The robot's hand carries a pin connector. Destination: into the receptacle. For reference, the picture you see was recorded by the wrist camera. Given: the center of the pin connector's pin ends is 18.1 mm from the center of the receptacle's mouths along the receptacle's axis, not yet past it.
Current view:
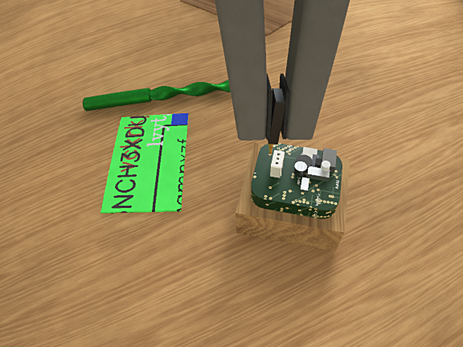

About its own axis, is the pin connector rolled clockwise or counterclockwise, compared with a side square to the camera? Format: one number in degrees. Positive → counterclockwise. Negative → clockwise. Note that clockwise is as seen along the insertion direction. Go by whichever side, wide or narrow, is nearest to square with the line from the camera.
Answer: 13
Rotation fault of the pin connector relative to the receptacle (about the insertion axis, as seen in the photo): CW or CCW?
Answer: CCW
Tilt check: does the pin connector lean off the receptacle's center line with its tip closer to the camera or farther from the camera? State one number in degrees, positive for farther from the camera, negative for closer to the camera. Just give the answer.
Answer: -7
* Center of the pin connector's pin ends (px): (269, 149)
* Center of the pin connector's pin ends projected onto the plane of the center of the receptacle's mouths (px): (267, 177)
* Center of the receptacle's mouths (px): (277, 158)
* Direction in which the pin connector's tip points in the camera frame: [-0.04, 0.62, 0.78]
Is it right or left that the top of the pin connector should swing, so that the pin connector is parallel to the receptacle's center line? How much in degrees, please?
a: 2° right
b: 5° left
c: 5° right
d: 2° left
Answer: b
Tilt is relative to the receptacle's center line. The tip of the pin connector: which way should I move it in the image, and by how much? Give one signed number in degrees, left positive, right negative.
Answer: -5°
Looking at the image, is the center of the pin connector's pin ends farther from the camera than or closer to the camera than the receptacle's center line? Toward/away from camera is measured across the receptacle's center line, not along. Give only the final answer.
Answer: Closer
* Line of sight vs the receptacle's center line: 40°
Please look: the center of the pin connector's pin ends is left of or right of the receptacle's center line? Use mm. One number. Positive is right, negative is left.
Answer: -3.7
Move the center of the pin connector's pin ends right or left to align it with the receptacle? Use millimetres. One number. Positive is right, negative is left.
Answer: 3.7
